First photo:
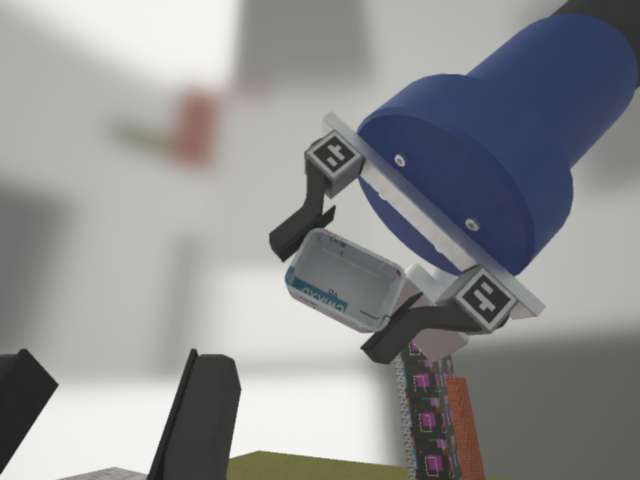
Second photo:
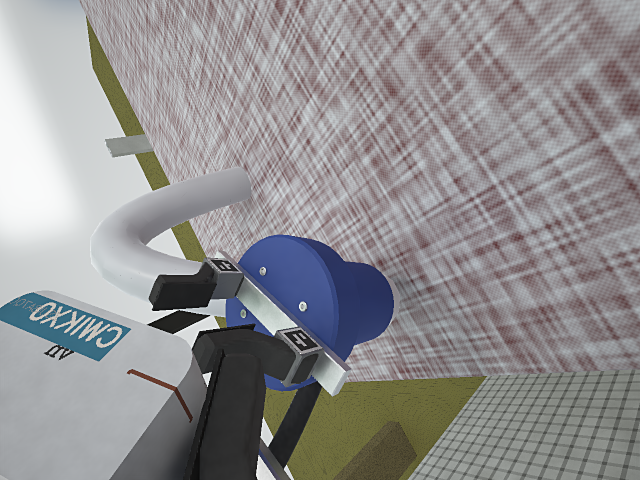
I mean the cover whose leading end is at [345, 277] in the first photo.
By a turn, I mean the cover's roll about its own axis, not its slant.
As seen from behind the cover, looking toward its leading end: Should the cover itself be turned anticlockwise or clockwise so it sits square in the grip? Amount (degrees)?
Anticlockwise, 20.9°

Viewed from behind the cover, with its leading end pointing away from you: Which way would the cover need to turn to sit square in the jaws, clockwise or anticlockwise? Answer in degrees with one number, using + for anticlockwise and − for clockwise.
20.9
